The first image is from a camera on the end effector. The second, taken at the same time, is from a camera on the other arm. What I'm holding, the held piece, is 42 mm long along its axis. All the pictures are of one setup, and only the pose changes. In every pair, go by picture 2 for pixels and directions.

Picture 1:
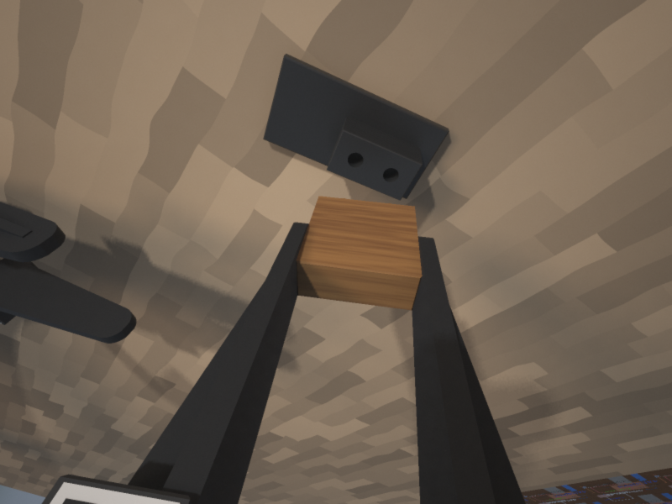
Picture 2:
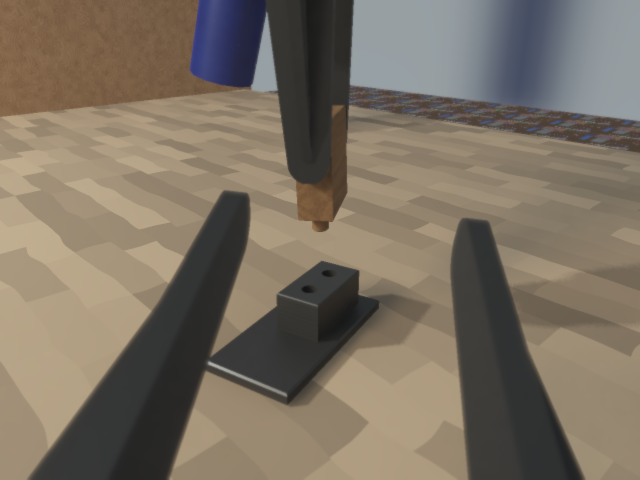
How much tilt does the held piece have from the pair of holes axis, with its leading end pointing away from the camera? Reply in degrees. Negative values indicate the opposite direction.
0
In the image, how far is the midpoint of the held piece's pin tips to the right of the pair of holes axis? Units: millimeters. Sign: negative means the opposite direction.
2
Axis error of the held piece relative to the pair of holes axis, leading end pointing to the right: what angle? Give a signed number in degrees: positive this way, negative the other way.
2
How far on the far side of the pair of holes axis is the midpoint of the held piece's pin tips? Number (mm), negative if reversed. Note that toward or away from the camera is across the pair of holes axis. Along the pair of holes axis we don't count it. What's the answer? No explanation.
-2
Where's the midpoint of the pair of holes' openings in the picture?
(319, 281)
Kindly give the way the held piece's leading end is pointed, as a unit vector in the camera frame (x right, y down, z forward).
[0.04, 0.92, 0.39]

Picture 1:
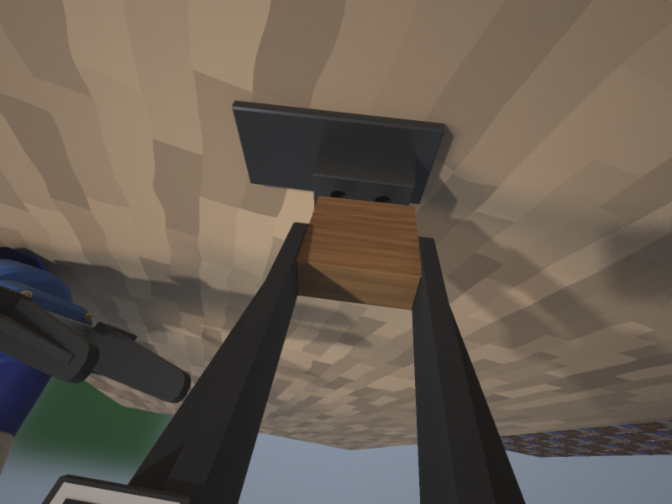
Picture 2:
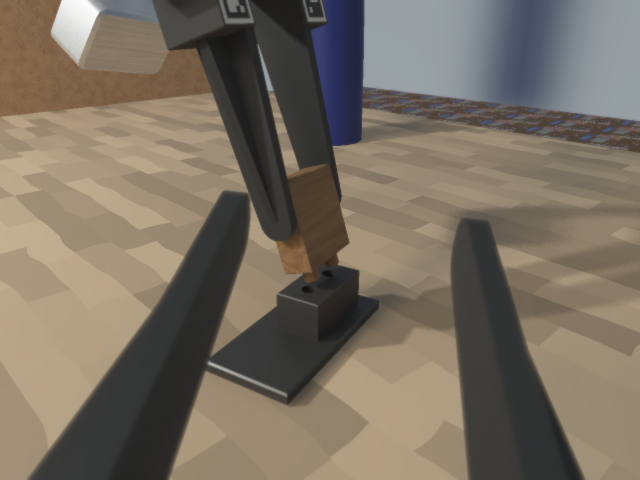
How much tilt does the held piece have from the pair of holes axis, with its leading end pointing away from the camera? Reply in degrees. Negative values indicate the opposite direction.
-9
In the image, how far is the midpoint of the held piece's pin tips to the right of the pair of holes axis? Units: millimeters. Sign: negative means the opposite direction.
1
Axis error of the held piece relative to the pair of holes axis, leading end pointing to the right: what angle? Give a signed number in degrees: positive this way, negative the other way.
15
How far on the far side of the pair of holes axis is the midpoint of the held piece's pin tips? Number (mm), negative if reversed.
2
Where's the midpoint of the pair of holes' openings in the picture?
(319, 281)
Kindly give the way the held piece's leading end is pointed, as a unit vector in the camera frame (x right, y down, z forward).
[0.26, 0.94, 0.24]

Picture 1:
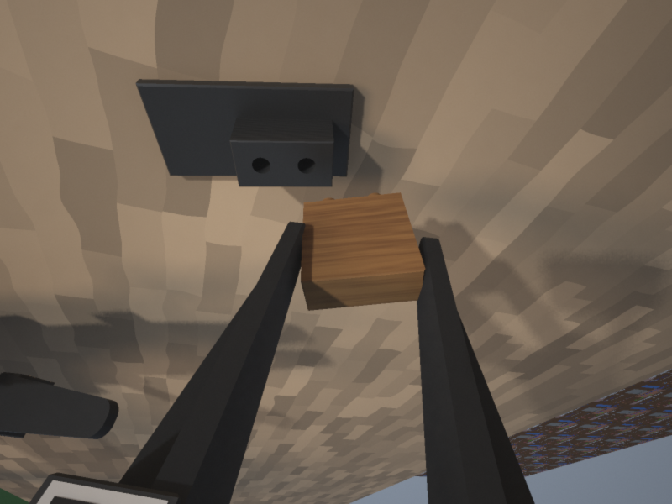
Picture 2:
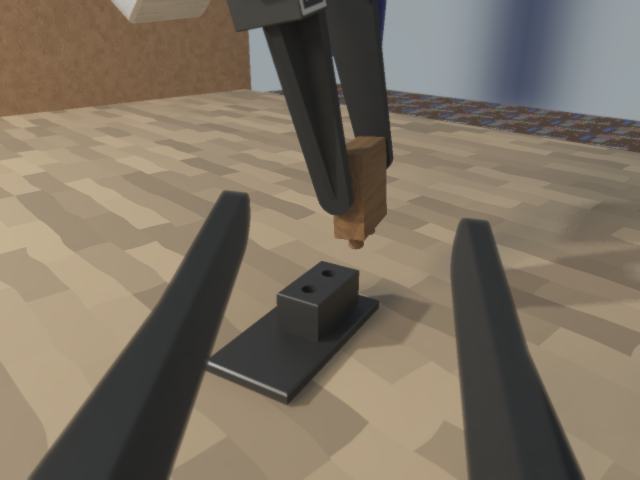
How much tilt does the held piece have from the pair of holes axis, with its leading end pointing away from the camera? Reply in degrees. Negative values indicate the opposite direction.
-1
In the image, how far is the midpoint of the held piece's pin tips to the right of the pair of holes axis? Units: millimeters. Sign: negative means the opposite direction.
18
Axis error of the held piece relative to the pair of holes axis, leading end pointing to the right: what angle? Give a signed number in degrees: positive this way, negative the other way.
3
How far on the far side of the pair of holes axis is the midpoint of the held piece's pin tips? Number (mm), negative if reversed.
18
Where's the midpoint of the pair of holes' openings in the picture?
(319, 281)
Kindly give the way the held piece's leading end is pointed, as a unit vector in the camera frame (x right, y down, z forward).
[0.06, 0.92, 0.38]

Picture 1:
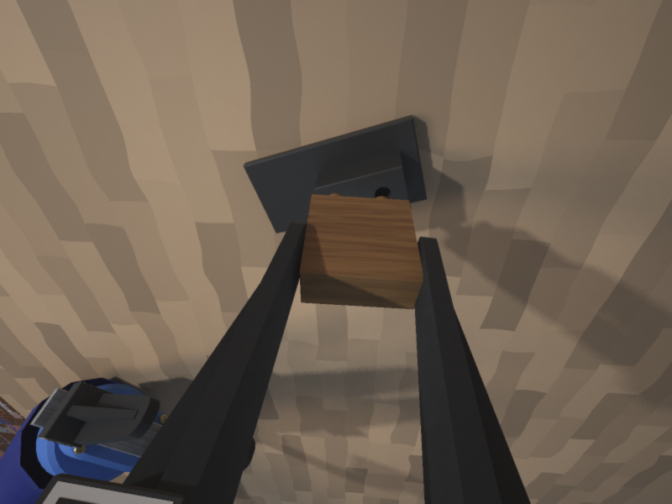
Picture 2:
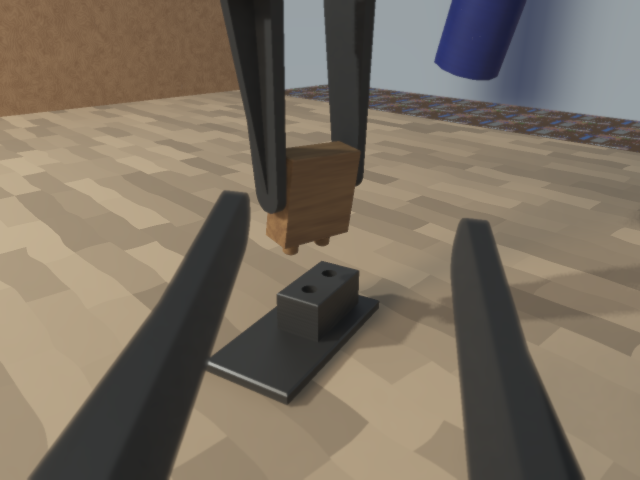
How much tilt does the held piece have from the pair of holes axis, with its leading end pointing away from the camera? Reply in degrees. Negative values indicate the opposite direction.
4
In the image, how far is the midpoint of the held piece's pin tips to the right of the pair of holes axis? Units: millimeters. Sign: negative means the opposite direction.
-6
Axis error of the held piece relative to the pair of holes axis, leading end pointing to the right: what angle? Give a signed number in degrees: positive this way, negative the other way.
-7
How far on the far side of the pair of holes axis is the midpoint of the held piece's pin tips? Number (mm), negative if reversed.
4
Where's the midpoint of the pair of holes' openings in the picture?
(319, 281)
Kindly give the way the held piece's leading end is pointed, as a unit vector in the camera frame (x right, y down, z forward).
[-0.11, 0.88, 0.46]
